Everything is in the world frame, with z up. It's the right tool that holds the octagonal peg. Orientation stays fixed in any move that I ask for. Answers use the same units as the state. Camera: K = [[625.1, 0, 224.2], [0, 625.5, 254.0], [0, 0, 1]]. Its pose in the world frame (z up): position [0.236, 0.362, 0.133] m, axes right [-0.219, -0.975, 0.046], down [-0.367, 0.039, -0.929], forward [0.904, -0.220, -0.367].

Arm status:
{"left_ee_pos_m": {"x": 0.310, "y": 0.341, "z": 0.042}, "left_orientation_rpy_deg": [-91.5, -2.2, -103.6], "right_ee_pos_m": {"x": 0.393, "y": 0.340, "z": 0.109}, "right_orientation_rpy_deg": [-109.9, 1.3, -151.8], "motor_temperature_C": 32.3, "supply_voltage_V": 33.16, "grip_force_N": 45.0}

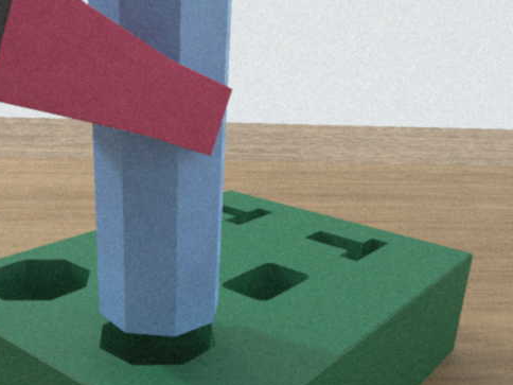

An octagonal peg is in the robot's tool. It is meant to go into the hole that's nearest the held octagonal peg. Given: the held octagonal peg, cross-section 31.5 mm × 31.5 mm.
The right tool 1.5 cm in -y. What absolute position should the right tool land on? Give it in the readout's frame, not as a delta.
{"x": 0.393, "y": 0.325, "z": 0.109}
